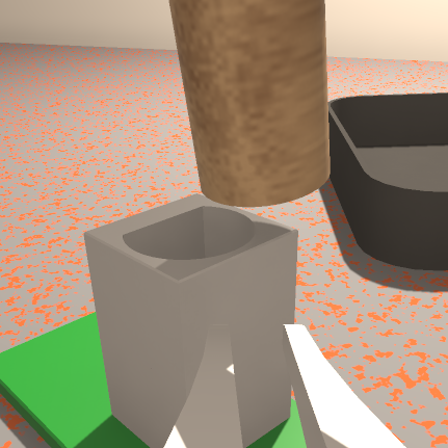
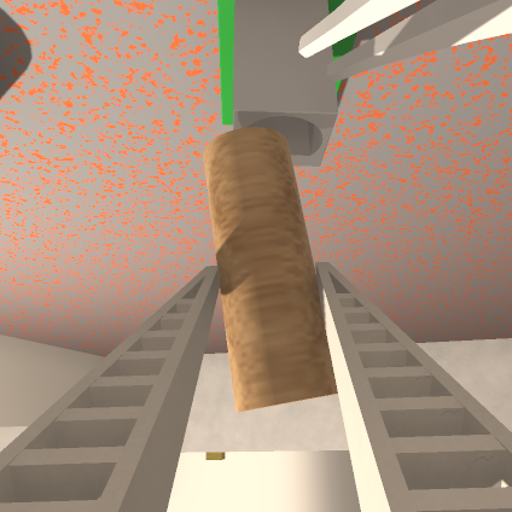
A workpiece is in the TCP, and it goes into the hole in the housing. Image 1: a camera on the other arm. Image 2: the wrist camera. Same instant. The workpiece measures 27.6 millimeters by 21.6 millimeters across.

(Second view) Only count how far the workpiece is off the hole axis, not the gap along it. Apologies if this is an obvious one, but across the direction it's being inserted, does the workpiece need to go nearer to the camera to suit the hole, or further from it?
further
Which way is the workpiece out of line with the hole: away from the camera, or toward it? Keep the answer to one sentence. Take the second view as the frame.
It is out of line toward the camera.
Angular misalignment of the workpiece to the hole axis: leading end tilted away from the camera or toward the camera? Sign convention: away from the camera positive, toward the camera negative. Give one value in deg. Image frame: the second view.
-1
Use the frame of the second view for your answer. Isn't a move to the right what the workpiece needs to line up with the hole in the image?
Yes
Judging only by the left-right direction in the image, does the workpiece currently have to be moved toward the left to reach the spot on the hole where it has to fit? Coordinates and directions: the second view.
No
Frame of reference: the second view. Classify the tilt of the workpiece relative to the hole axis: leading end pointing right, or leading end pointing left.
Left
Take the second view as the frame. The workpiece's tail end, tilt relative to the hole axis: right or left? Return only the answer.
Right
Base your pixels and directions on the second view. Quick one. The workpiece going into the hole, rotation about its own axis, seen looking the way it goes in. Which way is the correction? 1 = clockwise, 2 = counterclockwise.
1
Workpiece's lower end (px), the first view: (263, 176)
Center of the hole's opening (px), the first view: (189, 230)
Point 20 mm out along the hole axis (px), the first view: (183, 140)
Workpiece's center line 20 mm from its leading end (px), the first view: (254, 80)
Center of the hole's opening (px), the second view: (281, 141)
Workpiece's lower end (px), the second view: (246, 152)
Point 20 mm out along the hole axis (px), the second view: (282, 191)
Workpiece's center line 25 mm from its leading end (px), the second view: (258, 223)
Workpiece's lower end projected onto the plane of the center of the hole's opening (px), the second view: (246, 122)
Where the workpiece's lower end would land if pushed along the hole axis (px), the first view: (263, 226)
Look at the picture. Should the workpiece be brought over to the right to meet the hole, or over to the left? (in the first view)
left
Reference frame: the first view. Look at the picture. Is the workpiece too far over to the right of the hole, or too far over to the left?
right
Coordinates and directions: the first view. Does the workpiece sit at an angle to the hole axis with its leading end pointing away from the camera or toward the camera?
Away
